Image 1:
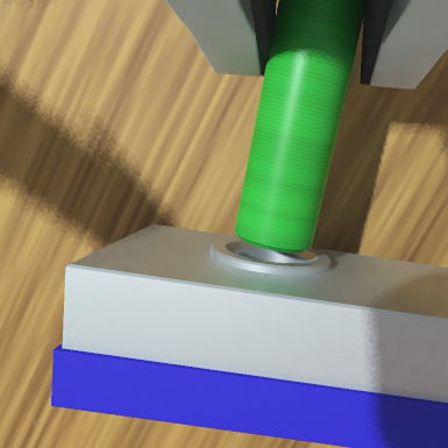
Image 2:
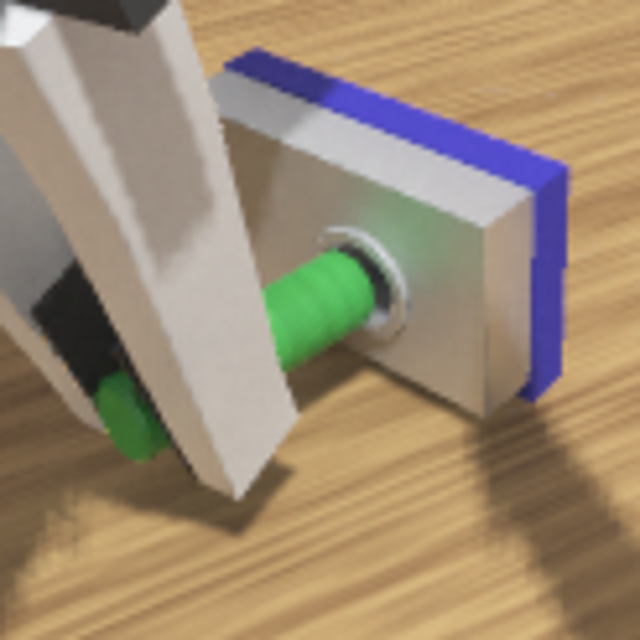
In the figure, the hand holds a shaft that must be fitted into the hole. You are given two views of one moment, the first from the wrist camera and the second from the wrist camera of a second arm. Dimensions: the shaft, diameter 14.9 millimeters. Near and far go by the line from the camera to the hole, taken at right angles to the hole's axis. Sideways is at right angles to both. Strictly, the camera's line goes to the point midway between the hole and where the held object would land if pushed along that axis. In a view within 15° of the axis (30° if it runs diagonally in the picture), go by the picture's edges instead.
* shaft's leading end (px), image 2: (349, 285)
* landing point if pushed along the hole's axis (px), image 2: (356, 280)
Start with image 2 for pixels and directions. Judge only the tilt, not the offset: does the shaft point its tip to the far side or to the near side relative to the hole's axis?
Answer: near side
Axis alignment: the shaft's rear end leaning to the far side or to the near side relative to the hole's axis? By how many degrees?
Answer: 3° to the far side
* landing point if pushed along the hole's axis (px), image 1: (271, 252)
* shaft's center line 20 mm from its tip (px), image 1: (294, 137)
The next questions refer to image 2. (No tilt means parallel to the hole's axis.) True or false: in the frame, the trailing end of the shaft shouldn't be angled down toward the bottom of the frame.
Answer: False
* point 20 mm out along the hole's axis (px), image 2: (281, 338)
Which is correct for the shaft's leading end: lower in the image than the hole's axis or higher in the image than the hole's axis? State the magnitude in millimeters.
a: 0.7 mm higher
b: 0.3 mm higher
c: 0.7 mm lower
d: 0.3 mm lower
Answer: a
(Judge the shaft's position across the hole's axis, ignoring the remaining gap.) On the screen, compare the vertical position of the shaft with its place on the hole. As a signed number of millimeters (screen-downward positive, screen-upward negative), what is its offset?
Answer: -0.7 mm
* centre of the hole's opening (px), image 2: (356, 285)
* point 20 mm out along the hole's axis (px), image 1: (284, 146)
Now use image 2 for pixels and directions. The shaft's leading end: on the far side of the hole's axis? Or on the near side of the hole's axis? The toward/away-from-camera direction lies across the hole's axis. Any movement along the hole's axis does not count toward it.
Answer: near side
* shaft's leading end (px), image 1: (272, 243)
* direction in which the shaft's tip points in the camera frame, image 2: [0.71, -0.32, 0.63]
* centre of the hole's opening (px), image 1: (271, 251)
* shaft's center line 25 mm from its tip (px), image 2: (245, 347)
